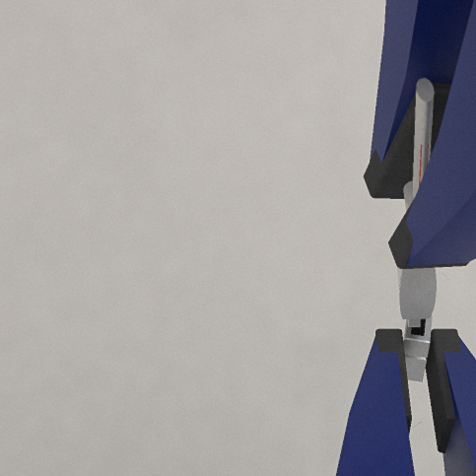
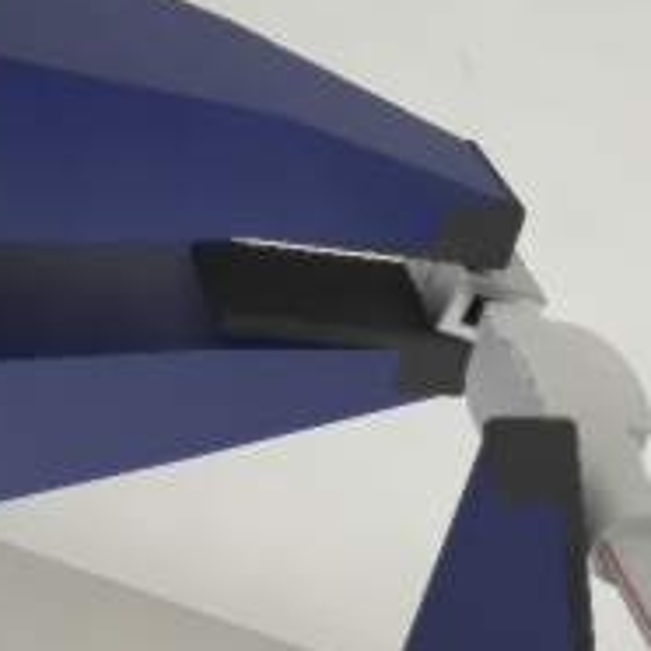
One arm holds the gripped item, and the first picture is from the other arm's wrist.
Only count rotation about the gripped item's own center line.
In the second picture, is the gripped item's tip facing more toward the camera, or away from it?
away
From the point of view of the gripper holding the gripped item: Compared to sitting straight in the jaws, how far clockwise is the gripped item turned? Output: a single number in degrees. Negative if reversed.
15
